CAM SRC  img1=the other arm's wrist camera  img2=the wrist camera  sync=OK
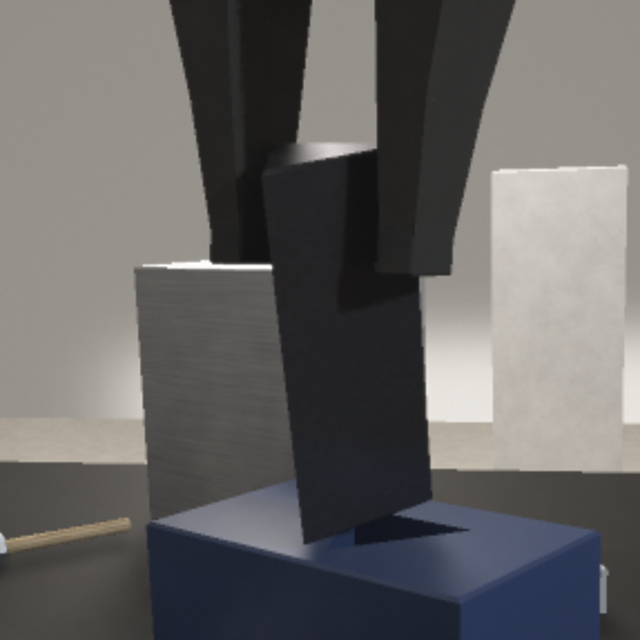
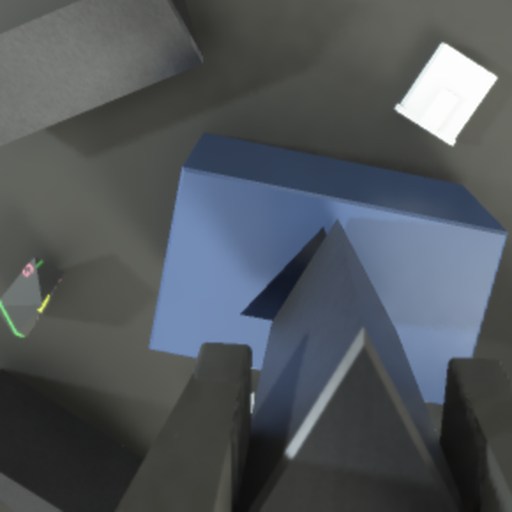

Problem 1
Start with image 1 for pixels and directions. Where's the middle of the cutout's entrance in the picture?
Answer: (384, 528)

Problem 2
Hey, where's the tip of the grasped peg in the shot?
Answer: (348, 508)

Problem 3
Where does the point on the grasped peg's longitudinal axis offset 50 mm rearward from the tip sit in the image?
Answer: (328, 301)

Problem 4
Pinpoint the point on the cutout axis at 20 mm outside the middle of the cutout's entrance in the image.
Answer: (382, 443)

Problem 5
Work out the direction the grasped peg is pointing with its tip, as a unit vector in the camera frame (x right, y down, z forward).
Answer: [0.09, 0.91, 0.39]

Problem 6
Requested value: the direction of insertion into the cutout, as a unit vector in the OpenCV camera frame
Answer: [0.03, 0.98, 0.19]

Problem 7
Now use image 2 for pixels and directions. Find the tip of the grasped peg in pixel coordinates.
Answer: (334, 289)

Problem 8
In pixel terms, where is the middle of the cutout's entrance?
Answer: (308, 293)

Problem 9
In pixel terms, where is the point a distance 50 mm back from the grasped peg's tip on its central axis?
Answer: (344, 373)

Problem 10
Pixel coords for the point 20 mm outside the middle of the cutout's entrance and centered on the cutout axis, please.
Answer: (311, 336)

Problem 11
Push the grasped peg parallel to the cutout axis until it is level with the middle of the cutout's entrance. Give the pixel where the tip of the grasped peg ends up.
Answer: (333, 280)

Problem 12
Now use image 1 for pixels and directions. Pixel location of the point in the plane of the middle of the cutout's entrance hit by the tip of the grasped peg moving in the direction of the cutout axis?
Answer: (349, 529)

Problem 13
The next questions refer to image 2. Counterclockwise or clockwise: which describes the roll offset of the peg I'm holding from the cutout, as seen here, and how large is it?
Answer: Counterclockwise, 10°.

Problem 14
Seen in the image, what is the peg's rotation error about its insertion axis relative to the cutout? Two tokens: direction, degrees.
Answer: anticlockwise 10

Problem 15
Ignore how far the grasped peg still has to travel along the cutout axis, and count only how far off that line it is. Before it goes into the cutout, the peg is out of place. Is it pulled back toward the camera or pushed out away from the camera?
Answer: Pulled back

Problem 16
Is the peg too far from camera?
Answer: No

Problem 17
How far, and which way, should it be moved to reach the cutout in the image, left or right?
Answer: 7.5 mm left

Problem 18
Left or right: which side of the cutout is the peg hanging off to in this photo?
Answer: right

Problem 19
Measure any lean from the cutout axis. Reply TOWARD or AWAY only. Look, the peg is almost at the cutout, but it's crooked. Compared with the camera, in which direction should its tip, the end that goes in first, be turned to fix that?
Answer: TOWARD

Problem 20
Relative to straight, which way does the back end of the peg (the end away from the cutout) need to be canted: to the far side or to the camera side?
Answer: Far side

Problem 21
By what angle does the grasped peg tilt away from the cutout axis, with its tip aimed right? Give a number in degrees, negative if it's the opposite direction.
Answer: +1

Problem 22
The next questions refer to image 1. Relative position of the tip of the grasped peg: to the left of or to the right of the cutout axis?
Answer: left
